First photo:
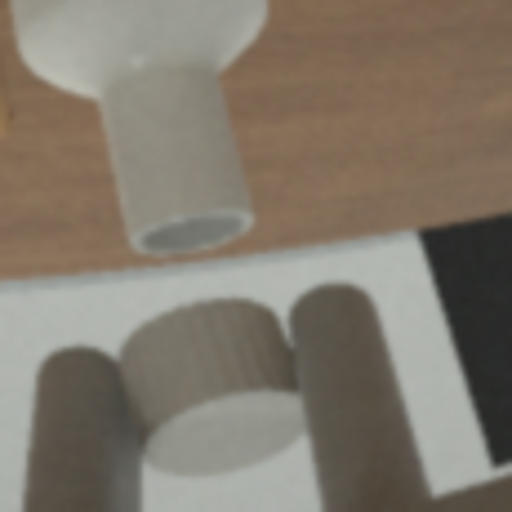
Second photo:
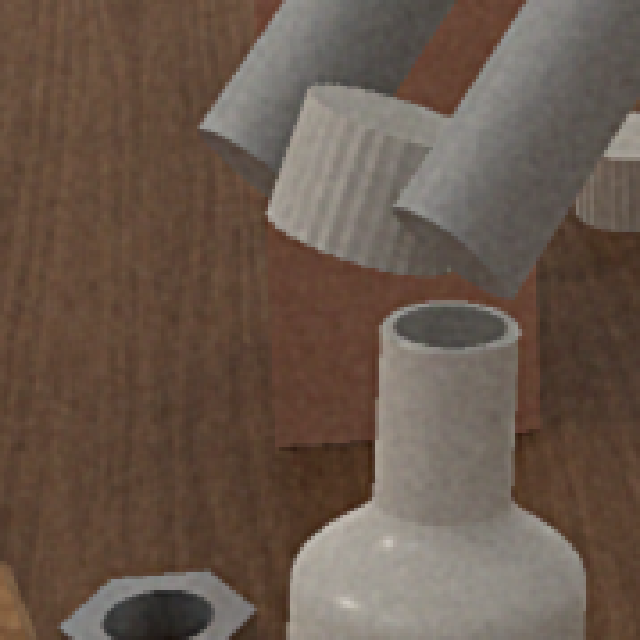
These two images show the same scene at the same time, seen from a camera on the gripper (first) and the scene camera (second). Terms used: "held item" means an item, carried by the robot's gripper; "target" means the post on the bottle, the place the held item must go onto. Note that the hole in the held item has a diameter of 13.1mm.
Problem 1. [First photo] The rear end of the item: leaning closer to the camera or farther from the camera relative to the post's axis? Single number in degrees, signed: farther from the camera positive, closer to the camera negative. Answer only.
-17

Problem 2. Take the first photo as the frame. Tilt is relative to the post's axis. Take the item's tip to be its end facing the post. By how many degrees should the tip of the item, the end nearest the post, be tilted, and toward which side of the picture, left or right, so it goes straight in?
4° to the right

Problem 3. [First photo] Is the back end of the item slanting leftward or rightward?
It slants rightward.

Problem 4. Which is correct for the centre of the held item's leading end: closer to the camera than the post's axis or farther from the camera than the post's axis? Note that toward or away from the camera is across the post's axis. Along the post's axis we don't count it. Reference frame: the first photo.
farther

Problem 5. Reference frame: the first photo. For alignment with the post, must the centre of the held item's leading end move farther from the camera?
no

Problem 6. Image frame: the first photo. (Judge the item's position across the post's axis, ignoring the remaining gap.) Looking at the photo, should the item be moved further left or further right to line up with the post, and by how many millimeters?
Further right, 2 mm
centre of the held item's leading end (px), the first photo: [199, 344]
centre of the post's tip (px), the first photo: [193, 234]
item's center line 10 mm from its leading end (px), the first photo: [225, 423]
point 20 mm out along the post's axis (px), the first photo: [239, 421]
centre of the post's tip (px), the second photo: [450, 326]
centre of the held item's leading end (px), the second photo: [358, 240]
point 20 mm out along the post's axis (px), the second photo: [460, 113]
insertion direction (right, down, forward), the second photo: [-0.06, 0.99, 0.14]
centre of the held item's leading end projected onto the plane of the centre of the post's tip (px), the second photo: [354, 340]
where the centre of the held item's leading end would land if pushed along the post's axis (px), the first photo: [179, 263]
